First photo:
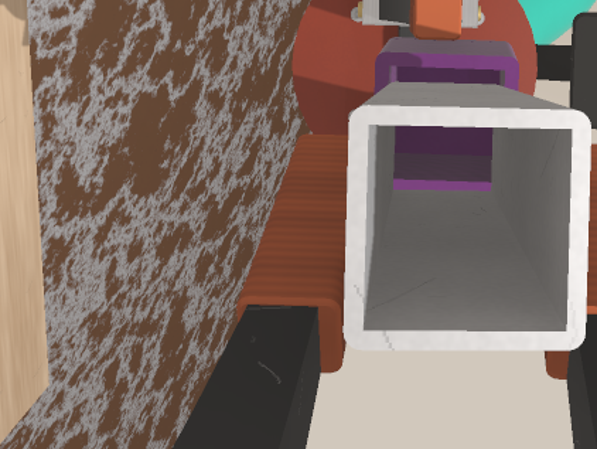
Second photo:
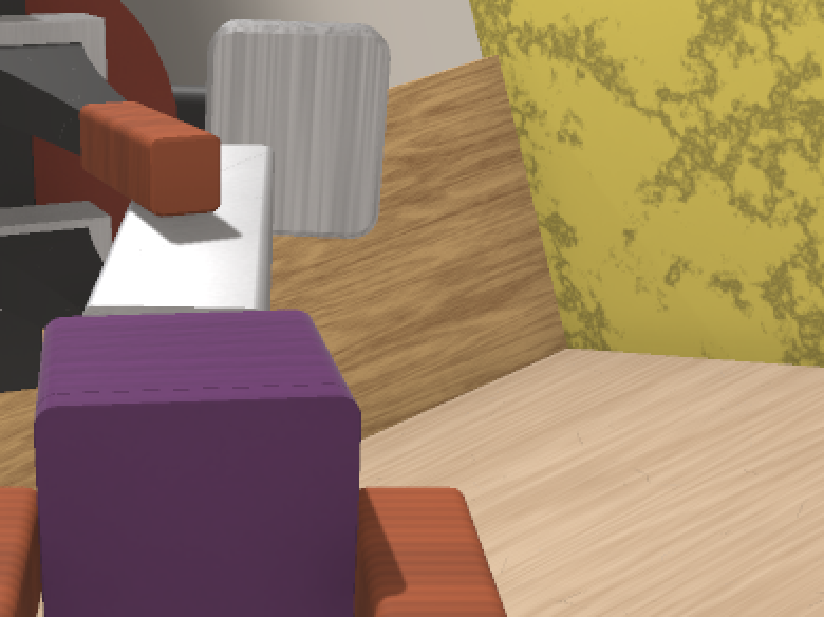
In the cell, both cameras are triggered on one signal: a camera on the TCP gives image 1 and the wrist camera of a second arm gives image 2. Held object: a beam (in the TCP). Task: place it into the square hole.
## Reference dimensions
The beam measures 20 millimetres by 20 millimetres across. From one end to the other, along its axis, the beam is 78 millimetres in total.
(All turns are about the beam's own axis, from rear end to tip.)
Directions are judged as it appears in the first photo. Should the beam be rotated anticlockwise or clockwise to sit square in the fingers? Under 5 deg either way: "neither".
neither
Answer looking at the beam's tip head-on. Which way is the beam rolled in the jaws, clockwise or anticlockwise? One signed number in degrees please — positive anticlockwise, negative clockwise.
-1
